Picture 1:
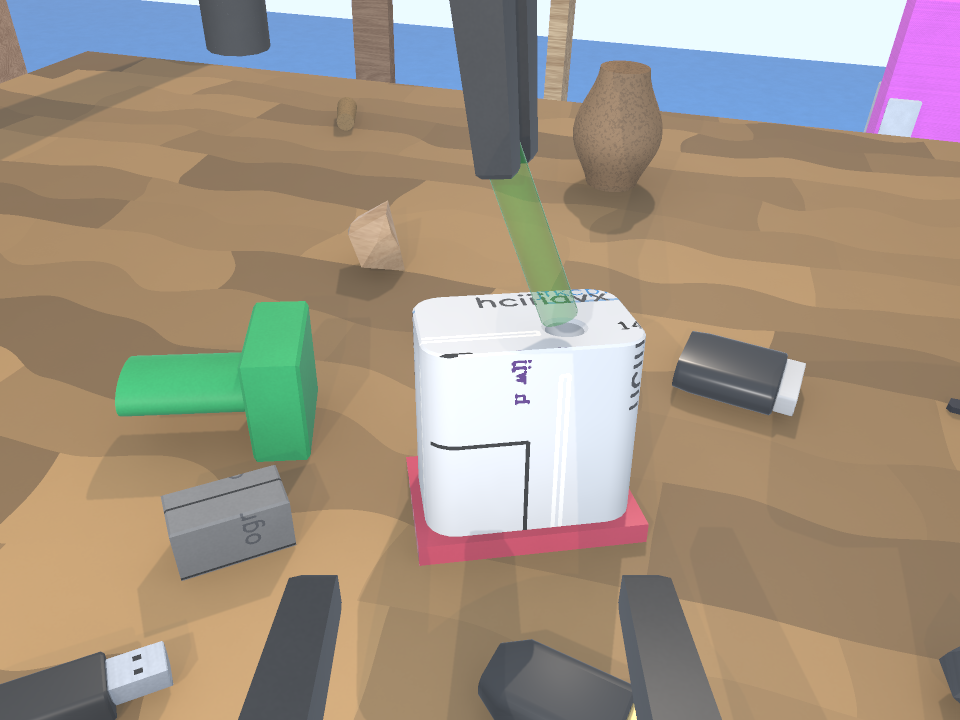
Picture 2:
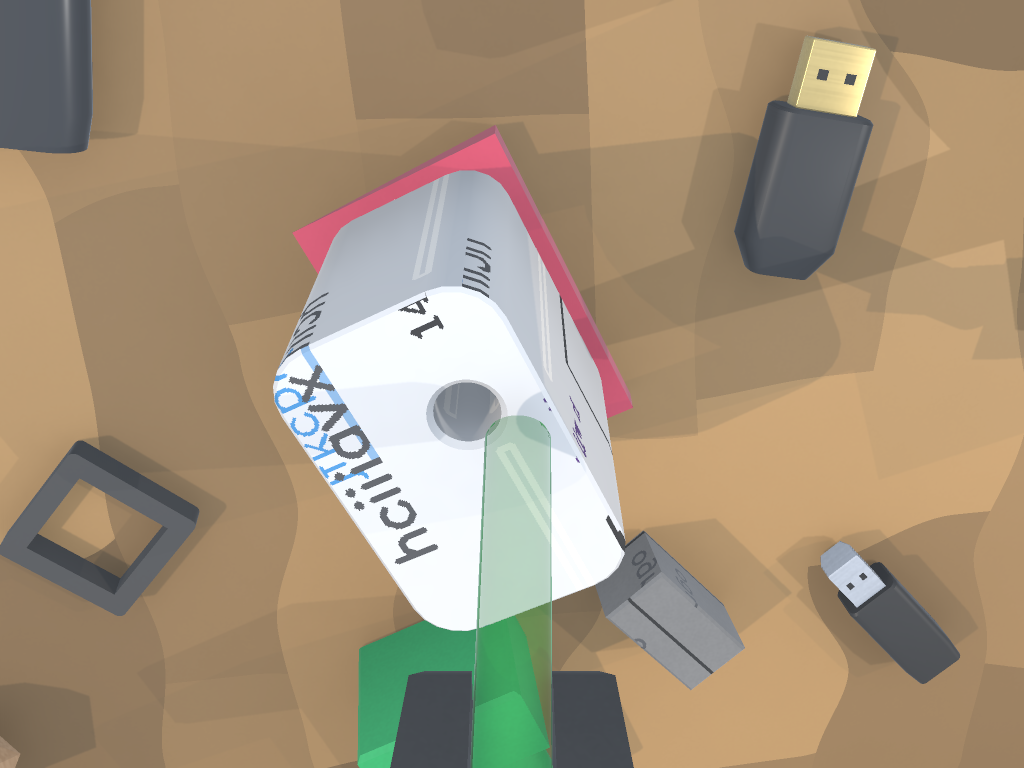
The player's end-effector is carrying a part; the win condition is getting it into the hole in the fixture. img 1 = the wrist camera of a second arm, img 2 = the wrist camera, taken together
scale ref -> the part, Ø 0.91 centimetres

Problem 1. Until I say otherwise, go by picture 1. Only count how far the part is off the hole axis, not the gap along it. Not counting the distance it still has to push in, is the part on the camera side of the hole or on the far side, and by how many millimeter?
On the camera side, 7 mm.
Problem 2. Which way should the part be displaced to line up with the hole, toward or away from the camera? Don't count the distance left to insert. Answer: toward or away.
away
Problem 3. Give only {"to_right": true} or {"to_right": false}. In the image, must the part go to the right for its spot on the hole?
{"to_right": true}
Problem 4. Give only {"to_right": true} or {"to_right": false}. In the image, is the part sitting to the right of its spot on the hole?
{"to_right": false}
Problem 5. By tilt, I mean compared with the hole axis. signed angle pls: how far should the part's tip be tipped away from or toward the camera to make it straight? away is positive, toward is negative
+5°
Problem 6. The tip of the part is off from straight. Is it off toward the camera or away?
toward
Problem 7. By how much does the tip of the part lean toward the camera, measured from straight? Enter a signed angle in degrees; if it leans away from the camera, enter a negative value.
5°
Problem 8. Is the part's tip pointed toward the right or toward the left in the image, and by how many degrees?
Toward the right, 21°
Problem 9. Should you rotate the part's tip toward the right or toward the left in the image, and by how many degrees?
Toward the left, 21°
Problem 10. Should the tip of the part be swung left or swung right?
It should be swung left.
